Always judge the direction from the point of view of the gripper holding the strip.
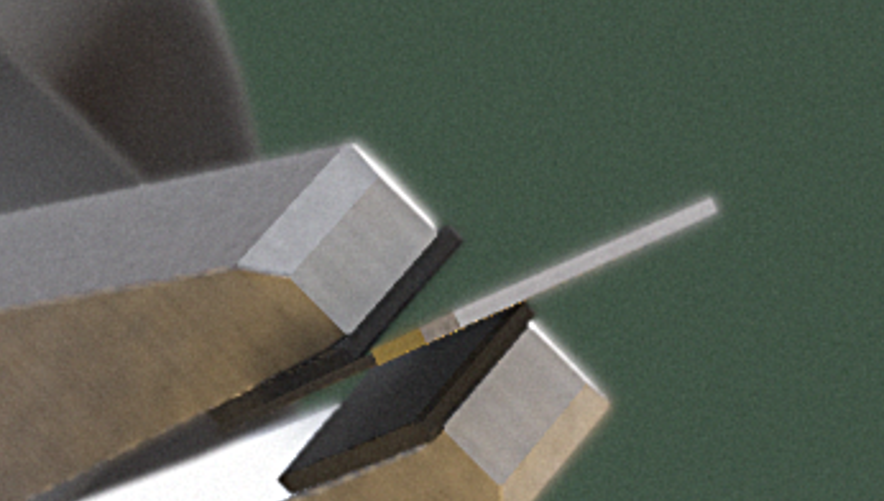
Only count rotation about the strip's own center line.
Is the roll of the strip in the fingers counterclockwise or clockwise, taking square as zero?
Counterclockwise
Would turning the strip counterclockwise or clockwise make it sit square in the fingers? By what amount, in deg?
23° clockwise
